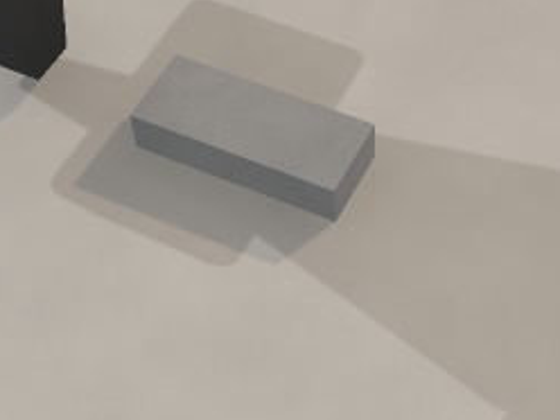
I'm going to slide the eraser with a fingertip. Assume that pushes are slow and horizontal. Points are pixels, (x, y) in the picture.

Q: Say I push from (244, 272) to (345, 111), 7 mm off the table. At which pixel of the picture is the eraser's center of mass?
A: (253, 135)

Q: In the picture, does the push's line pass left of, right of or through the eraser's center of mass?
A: Right of it

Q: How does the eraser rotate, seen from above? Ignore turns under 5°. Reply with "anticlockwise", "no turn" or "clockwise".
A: anticlockwise
